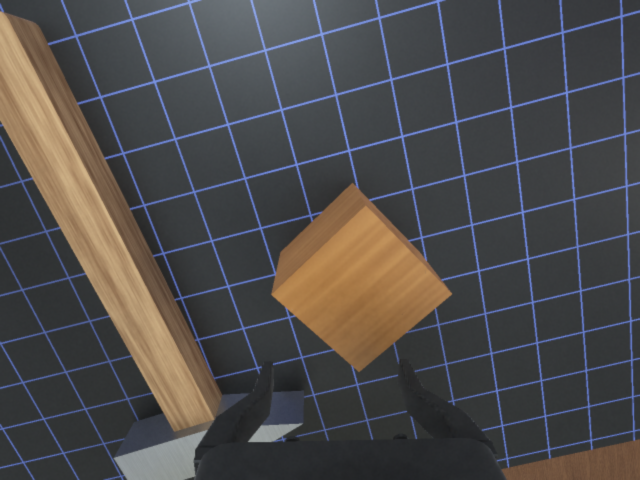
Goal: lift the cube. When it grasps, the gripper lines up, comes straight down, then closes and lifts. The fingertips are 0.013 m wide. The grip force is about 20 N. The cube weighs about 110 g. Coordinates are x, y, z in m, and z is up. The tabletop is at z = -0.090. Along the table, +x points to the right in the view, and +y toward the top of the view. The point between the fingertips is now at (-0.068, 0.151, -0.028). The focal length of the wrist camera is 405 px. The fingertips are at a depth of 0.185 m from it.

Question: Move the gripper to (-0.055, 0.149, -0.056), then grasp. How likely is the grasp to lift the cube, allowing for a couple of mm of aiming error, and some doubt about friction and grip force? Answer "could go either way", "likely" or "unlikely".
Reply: unlikely
